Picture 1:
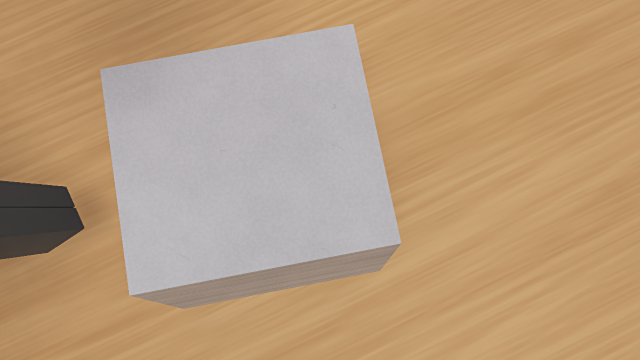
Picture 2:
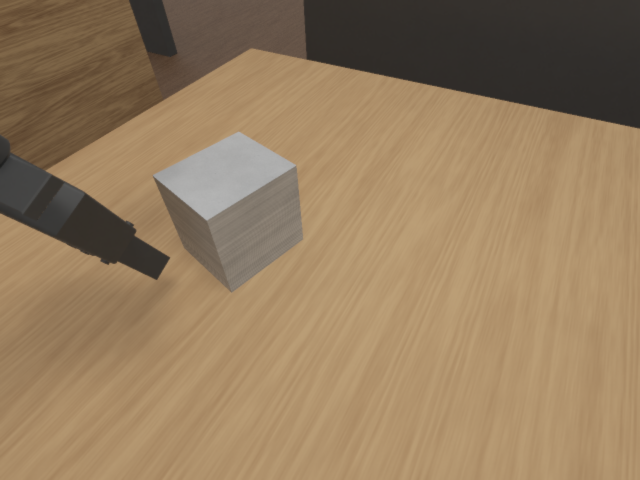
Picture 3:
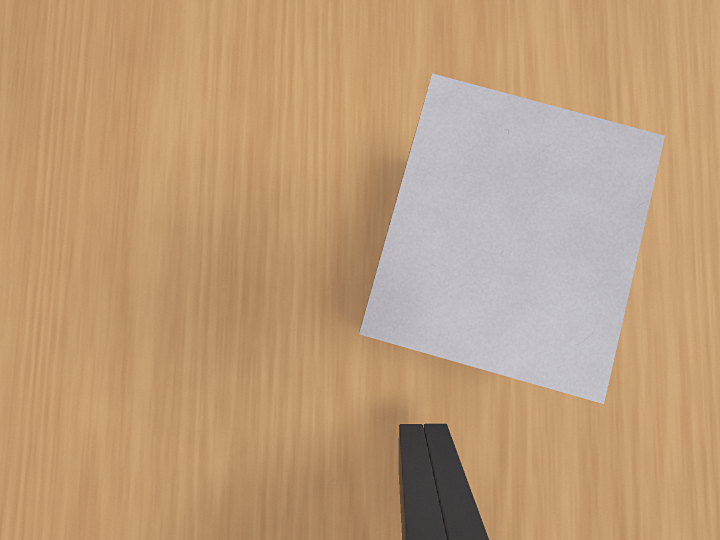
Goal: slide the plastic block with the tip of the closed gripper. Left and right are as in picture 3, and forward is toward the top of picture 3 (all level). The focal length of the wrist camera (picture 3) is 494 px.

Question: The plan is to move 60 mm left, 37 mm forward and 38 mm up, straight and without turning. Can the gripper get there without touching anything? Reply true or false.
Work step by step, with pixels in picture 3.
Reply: Path of the gripper's tip: [422, 446] to [210, 339]
Height above the table: 32 mm to 70 mm
Nothing is in the way.
Answer: true
